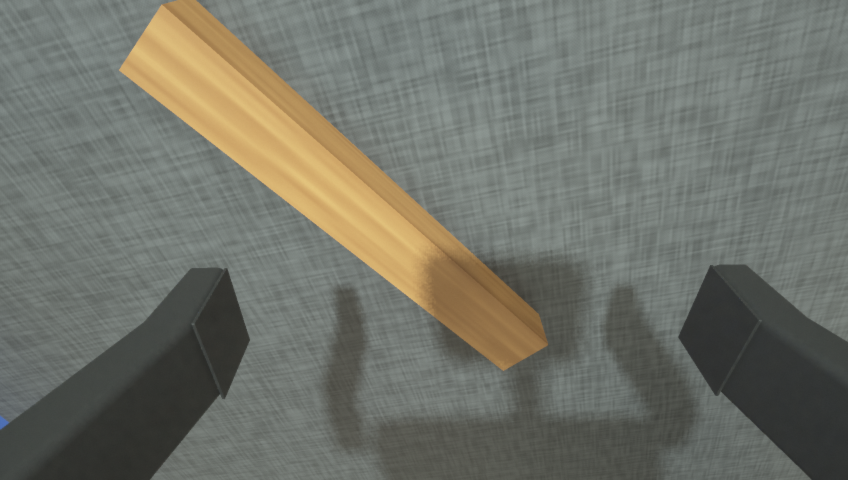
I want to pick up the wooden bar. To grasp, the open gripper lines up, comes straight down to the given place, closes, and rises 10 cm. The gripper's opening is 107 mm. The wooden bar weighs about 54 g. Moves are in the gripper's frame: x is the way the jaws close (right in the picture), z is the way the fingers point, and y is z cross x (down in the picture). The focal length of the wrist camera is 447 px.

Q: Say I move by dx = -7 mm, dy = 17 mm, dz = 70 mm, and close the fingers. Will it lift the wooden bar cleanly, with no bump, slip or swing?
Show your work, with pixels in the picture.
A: Open fingertips: (292, 215) and (569, 214)
Their height above the table: 8 mm
Way in: clear.
The fingers overlap it by 11 mm from their tips.
Width at the pads: 46 mm
Once gripped, the pads press on it head-on.
Weight: about 54 g
Center of mass: (378, 221), 2 mm horizontally from the middle of where it's gripped
The pads can hold that.
Answer: Yes

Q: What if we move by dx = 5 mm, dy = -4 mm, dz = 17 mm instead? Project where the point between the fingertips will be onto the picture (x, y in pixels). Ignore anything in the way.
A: (480, 248)

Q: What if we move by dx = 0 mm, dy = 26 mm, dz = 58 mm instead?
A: (450, 250)
